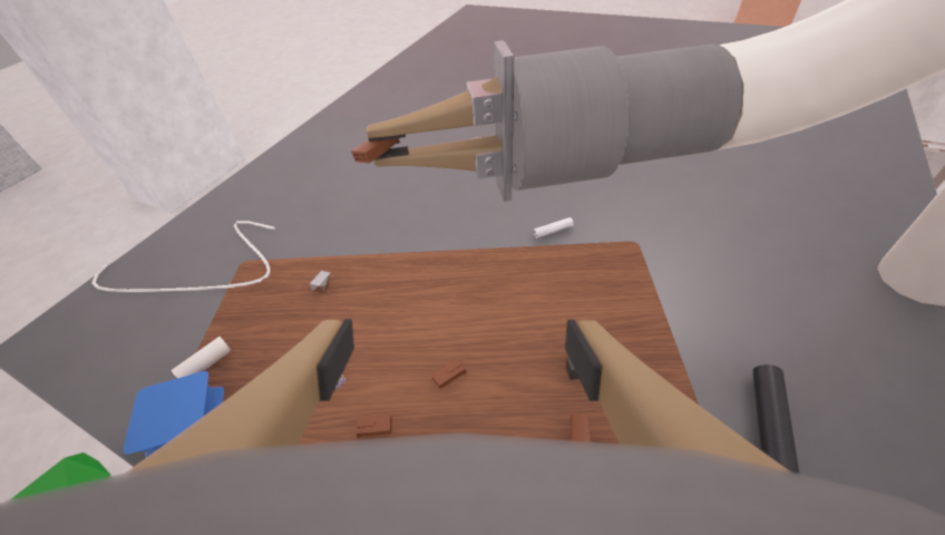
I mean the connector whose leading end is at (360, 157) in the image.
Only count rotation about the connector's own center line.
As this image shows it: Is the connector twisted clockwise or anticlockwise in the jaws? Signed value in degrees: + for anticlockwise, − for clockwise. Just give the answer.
12

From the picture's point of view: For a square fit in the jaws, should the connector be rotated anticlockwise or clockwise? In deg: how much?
Clockwise, 12°
